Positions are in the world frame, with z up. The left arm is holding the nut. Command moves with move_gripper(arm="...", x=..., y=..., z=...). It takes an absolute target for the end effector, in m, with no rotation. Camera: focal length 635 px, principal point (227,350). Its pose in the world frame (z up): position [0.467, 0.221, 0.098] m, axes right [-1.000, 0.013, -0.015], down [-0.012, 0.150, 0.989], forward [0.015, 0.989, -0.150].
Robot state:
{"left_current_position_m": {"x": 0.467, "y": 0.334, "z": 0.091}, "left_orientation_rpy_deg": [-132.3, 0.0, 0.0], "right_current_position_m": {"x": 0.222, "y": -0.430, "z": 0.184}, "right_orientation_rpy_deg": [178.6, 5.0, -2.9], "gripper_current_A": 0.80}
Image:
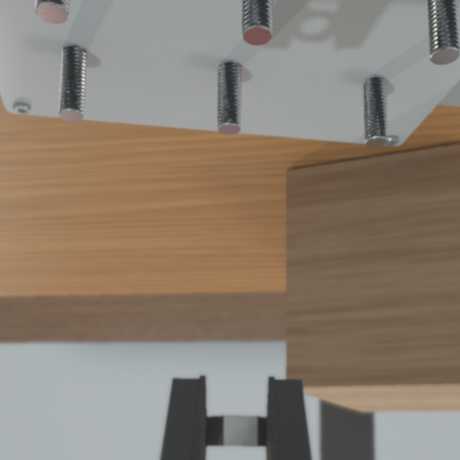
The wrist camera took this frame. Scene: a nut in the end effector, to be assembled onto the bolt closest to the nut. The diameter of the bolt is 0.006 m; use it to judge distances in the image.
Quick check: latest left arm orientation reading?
[-132.3, 0.0, 0.0]
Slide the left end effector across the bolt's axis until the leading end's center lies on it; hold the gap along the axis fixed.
move_gripper(arm="left", x=0.464, y=0.336, z=0.091)
